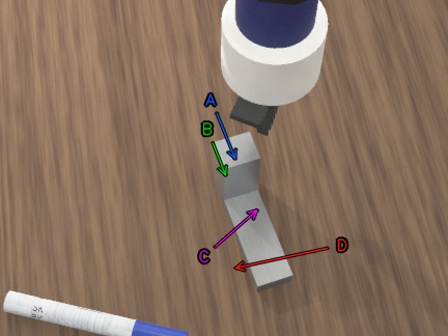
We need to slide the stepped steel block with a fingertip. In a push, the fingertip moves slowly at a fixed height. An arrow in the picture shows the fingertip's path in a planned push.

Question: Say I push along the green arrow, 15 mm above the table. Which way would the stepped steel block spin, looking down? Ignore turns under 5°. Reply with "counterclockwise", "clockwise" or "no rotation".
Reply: no rotation
